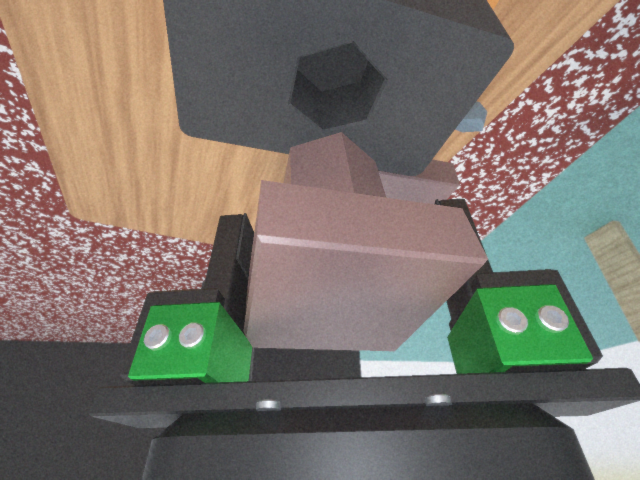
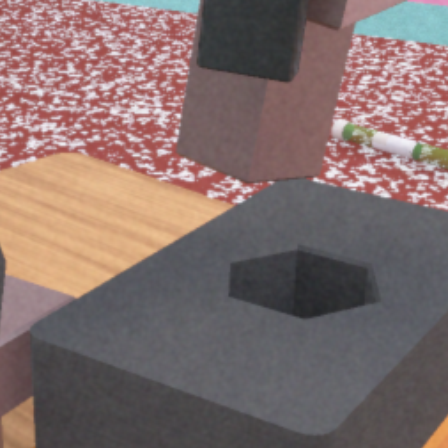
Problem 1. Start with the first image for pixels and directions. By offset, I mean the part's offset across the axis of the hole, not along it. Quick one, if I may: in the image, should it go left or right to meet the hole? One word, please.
right
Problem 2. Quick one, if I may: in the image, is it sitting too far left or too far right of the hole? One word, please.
left
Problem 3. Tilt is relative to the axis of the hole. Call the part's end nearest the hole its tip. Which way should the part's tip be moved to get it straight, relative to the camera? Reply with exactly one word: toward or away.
toward
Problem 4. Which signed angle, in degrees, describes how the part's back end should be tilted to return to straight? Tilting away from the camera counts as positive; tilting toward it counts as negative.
+9°
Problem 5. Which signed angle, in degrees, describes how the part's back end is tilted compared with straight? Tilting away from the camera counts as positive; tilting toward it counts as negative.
-9°
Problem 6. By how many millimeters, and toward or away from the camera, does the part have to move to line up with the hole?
15 mm toward the camera.
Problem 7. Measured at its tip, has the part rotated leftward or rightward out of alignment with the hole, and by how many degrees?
Leftward, 4°
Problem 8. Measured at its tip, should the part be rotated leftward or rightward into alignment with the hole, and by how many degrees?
Rightward, 4°
